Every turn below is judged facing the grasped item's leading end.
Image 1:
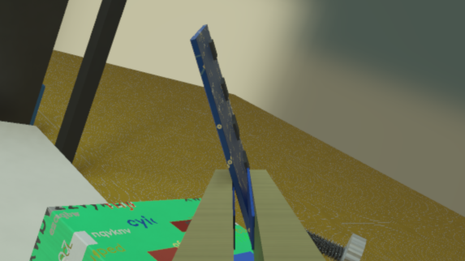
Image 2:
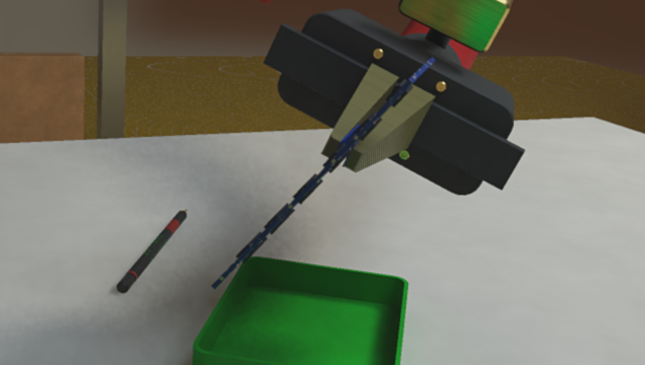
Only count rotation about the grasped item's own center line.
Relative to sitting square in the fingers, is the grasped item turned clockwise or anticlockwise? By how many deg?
15.9° clockwise
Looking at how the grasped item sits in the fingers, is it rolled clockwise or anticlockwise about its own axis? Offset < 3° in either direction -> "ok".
clockwise
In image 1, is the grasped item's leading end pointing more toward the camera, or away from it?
away
